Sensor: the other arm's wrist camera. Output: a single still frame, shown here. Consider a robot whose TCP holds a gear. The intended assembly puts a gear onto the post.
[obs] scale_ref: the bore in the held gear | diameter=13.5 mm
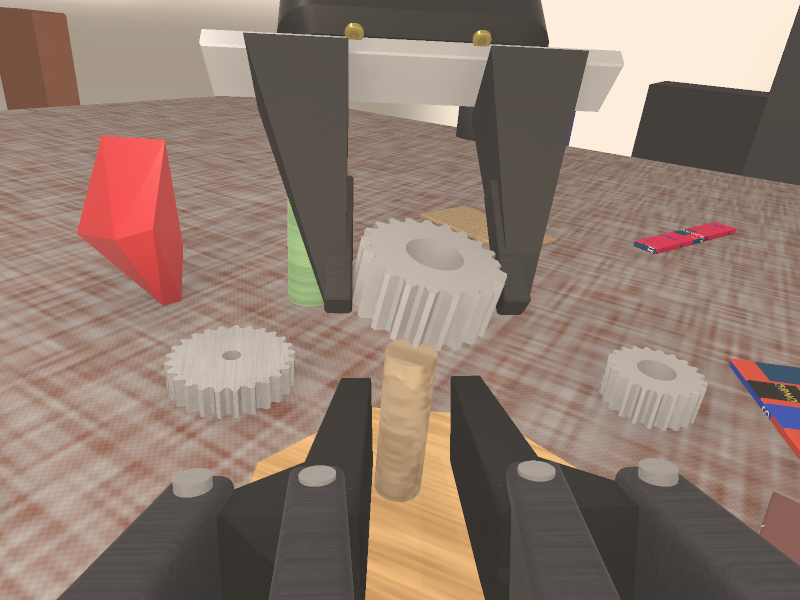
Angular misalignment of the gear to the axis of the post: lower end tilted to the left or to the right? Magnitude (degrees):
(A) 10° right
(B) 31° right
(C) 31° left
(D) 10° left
D

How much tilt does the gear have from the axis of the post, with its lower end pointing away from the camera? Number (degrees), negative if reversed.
+7

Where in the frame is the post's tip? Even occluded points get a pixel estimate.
[411, 352]

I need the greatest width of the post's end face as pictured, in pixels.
53 px

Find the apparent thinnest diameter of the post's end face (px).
27 px

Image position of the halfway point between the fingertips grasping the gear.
[427, 307]

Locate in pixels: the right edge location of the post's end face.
[437, 354]

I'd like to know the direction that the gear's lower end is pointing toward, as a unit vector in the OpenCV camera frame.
[-0.24, 0.81, 0.54]

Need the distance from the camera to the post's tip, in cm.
13.9 cm

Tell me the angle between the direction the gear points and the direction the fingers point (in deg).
60°

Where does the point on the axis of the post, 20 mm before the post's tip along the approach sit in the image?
[419, 277]

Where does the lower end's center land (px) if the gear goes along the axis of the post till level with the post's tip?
[414, 351]

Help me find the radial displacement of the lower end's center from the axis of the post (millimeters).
0.8 mm
